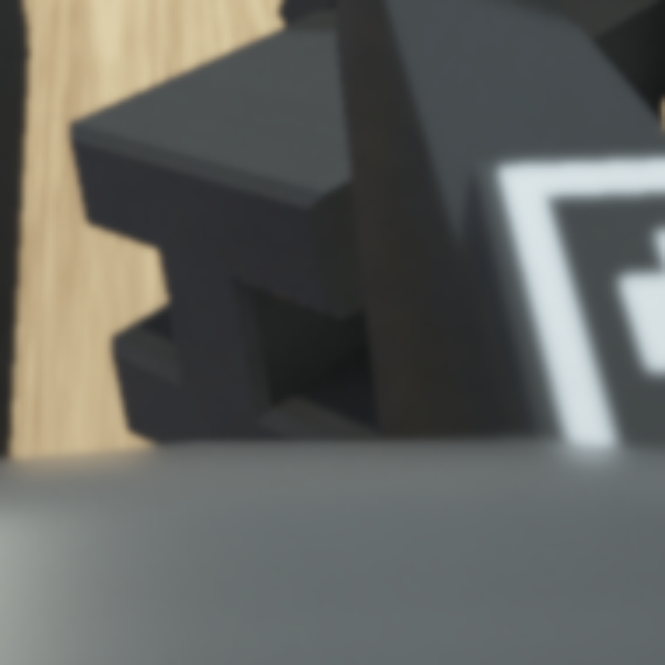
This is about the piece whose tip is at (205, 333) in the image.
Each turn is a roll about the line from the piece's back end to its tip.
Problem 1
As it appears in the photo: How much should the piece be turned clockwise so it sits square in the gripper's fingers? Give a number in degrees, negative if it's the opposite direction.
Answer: 26.6
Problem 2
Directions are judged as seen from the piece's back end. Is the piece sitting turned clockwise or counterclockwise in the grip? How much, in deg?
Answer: 26.6° clockwise
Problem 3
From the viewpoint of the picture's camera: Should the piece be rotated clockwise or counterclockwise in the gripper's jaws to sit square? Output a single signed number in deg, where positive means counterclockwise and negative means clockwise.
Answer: -26.6
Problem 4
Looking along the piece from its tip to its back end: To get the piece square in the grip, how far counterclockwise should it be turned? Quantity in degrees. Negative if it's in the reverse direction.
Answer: -26.6
